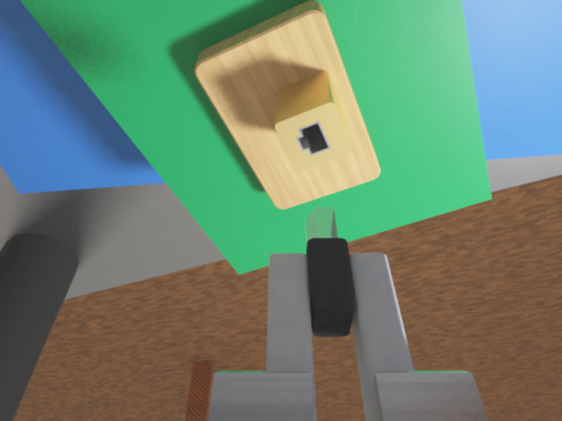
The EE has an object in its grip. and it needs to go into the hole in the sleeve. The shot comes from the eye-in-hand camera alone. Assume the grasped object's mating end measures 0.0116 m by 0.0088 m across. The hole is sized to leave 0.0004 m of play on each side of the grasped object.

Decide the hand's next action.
Roll the object 23.9° counterclockwise, as seen from its back end. Shift the object 0.7 mm right and 3.3 mm closer to the camera. Then push it straight in.
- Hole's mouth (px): (314, 138)
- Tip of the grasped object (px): (322, 219)
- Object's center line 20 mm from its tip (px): (326, 267)
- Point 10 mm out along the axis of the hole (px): (316, 153)
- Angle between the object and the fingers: 0.0°
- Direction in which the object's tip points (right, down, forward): [0.00, -0.68, 0.74]
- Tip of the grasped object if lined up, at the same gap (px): (323, 212)
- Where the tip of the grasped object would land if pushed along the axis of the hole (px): (313, 146)
